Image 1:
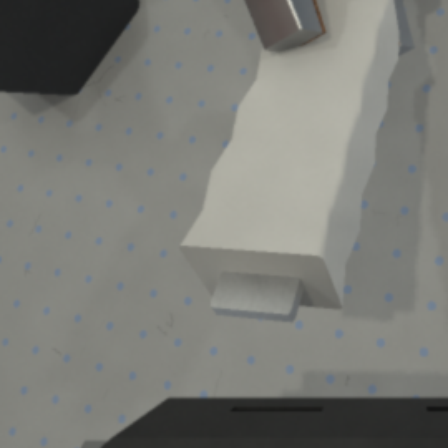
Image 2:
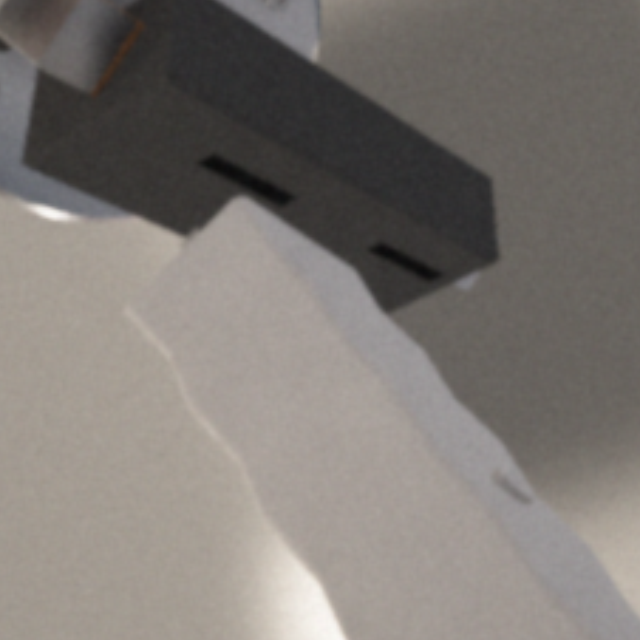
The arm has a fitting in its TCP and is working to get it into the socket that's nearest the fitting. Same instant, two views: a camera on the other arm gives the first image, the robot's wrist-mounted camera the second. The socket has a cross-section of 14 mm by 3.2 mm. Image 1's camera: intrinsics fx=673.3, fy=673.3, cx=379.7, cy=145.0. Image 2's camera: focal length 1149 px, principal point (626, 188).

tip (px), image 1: (251, 314)
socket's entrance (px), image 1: (277, 409)
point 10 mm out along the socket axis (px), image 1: (278, 341)
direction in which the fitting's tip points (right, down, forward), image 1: [-0.17, 0.76, -0.63]
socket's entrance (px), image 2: (248, 181)
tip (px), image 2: (224, 257)
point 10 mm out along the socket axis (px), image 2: (246, 247)
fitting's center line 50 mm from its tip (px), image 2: (462, 569)
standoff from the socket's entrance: 14.0 mm
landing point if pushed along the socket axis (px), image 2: (229, 160)
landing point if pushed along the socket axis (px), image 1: (249, 406)
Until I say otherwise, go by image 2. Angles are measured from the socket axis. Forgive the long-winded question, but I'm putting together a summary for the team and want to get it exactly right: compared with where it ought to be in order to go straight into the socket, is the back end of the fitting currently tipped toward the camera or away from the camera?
Toward
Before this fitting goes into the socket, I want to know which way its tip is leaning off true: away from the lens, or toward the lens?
Away from the lens
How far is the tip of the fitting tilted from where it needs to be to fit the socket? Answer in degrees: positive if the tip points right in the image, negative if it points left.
-27°
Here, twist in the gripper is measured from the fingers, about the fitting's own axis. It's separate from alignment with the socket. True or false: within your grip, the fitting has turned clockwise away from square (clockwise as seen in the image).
False
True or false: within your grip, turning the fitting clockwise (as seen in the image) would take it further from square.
False
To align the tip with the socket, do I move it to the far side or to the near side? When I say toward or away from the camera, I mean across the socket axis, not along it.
far side
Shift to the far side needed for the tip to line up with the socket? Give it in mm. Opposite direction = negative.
4.3
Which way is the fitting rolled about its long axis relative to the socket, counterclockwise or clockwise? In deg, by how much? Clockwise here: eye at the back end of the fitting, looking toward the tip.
clockwise, 11°
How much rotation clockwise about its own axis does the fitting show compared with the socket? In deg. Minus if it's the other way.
11
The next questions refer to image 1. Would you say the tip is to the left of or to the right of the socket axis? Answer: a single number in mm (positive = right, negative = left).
-4.3
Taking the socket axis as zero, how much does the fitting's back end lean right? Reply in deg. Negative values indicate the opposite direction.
15
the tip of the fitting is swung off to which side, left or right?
left
